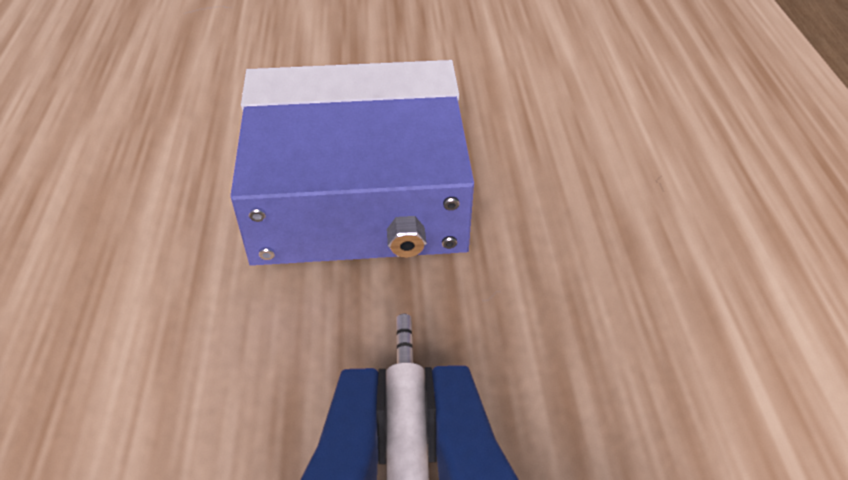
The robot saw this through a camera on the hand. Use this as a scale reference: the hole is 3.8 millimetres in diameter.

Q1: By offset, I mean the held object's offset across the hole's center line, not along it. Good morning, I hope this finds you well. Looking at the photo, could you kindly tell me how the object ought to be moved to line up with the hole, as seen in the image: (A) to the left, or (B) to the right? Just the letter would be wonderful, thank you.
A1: B
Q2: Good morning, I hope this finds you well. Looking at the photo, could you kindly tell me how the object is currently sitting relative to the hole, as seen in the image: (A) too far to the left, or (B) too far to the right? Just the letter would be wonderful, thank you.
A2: A
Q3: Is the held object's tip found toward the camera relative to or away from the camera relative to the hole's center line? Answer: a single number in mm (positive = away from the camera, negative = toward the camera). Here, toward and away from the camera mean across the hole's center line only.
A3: -0.1
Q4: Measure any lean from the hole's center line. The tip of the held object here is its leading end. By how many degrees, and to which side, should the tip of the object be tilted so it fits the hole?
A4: 3° to the left
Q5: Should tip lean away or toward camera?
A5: away
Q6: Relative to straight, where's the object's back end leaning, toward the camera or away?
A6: It's leaning away from the camera.
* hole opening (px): (407, 246)
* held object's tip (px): (403, 316)
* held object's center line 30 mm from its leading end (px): (407, 443)
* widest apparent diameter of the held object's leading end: 11 px
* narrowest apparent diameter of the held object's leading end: 6 px
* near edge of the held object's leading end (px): (403, 313)
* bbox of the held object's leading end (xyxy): [398, 313, 409, 319]
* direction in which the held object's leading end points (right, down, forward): [-0.04, -0.79, 0.61]
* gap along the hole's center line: 21.6 mm
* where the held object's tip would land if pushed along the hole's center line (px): (398, 246)
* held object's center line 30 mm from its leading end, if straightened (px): (413, 438)
